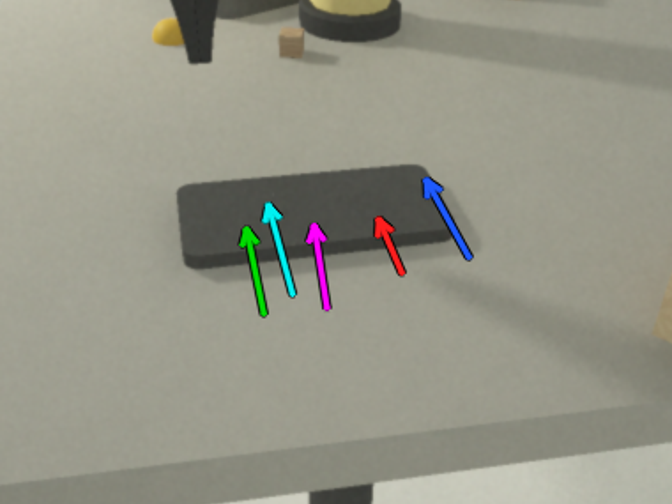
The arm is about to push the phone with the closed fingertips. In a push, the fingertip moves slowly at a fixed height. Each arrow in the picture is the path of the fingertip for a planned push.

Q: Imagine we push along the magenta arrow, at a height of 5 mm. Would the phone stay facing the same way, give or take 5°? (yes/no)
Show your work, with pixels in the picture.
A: The push goes from (327, 307) to (314, 226).
In the picture, it goes mostly up.
The center of mass is at (313, 212).
The push's line passes through the center of mass.
Pushing up, through the center of mass, slides it with almost no turn.
Answer: yes
